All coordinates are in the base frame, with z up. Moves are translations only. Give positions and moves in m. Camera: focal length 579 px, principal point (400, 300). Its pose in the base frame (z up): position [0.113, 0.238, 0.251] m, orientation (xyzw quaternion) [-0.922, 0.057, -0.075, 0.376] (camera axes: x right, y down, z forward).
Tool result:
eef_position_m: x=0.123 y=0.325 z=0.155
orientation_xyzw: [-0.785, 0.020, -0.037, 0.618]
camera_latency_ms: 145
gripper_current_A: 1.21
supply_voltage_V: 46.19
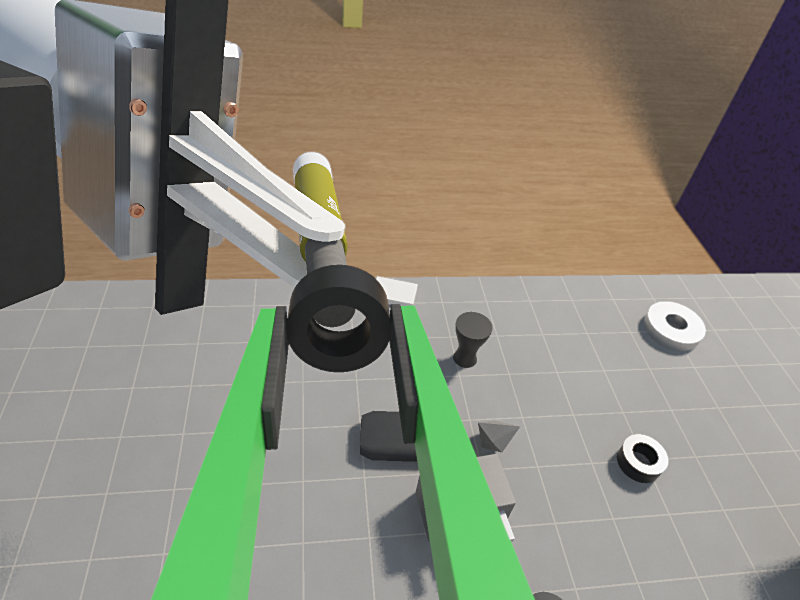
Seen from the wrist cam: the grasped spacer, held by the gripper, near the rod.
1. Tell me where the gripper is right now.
x=0.123 y=0.325 z=0.155
